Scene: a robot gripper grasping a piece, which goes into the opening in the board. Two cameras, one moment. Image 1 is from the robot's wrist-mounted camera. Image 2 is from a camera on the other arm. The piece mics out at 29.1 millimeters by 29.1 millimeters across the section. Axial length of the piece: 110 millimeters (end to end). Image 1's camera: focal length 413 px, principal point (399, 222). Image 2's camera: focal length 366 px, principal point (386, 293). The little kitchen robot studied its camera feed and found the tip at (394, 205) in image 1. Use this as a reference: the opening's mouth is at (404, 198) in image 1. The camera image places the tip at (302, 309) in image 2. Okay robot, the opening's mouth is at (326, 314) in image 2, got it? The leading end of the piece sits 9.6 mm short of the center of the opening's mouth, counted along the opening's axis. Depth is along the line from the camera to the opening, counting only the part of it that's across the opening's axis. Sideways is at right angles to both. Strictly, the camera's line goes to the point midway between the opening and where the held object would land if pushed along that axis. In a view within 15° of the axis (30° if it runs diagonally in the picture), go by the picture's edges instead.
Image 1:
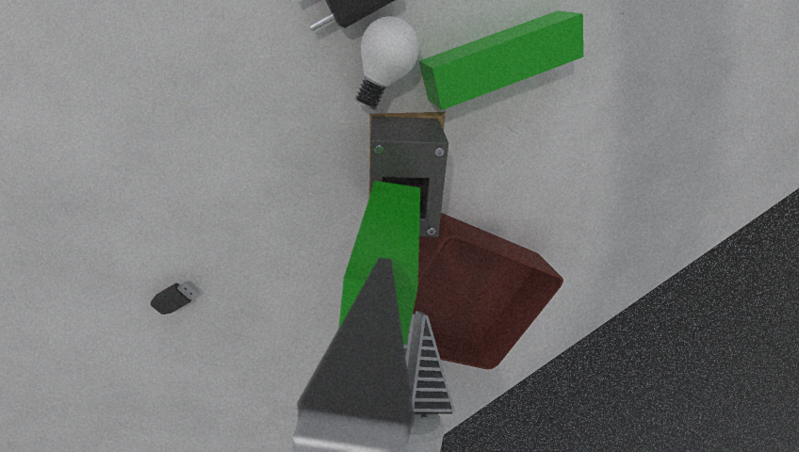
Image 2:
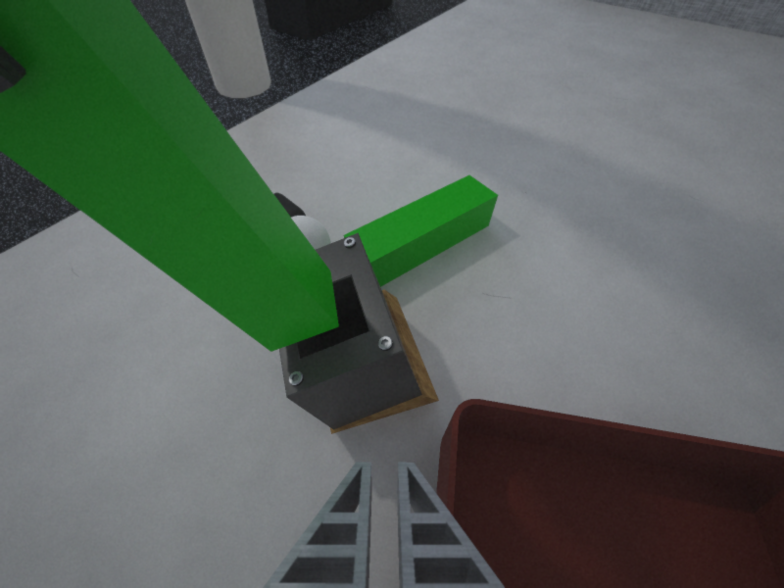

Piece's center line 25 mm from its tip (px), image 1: (391, 222)
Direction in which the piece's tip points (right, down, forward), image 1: [0.06, -0.43, 0.90]
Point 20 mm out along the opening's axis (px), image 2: (308, 289)
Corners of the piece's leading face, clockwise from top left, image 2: (270, 294), (330, 271), (338, 326), (271, 351)
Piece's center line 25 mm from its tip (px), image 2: (267, 274)
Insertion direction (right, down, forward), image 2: [0.21, 0.53, 0.82]
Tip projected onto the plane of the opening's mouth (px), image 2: (311, 320)
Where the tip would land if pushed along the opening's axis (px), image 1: (394, 198)
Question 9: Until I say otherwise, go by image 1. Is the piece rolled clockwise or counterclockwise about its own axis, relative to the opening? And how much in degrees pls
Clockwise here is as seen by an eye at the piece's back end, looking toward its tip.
Clockwise, 5°
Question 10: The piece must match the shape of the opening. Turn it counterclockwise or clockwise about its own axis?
Counterclockwise
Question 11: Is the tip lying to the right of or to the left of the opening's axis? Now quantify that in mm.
Left, 7.0 mm
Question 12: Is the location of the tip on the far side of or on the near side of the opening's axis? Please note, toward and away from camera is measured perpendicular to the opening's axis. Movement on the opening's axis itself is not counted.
Near side
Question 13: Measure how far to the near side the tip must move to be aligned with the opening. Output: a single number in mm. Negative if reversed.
-0.9
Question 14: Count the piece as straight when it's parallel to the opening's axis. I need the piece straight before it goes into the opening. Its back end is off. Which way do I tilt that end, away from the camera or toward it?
Away from the camera.
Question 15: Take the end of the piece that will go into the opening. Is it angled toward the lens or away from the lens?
Away from the lens
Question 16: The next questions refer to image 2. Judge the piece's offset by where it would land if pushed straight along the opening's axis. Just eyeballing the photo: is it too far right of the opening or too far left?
It's too far left.
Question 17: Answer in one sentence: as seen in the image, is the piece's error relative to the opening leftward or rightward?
Its error is leftward.
